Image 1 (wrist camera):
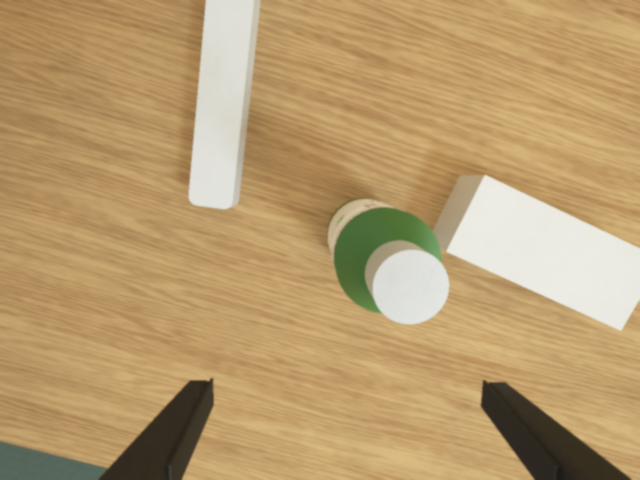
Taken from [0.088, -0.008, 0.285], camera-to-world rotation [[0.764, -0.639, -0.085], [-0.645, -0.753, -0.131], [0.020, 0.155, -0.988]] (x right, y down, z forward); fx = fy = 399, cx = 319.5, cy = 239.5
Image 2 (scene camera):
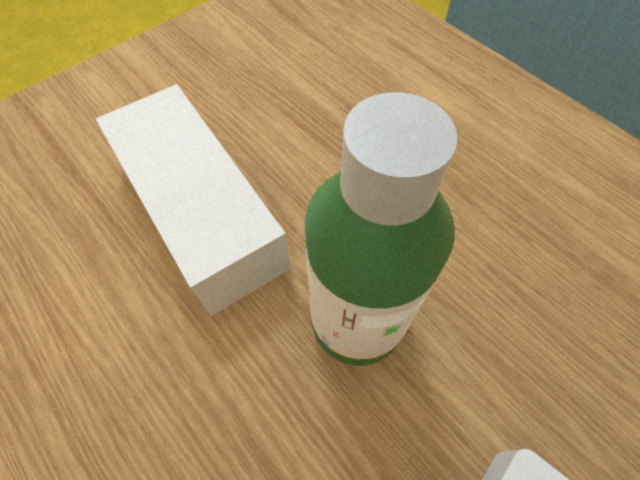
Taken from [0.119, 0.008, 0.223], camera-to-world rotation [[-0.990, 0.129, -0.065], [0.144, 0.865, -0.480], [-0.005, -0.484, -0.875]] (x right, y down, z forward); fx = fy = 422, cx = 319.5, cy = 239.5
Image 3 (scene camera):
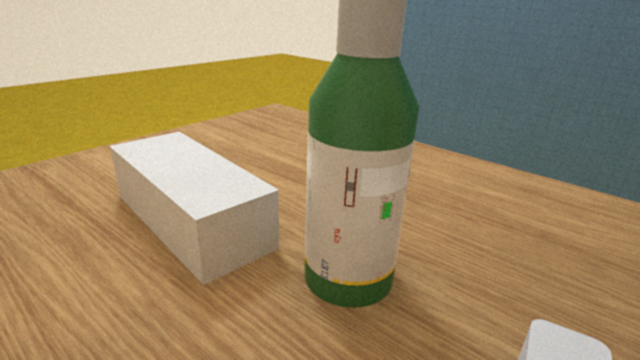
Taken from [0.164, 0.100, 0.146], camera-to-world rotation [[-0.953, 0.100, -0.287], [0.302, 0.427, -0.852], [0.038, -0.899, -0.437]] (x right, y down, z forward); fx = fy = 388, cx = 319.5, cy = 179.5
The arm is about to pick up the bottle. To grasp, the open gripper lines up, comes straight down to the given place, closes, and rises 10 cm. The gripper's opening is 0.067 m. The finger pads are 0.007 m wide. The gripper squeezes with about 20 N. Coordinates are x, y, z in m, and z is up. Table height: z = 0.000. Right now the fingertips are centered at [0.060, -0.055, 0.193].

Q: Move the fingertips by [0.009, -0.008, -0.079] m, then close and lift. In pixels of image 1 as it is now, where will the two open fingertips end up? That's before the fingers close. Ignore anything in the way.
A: [283, 298] and [433, 300]

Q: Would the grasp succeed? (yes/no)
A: no
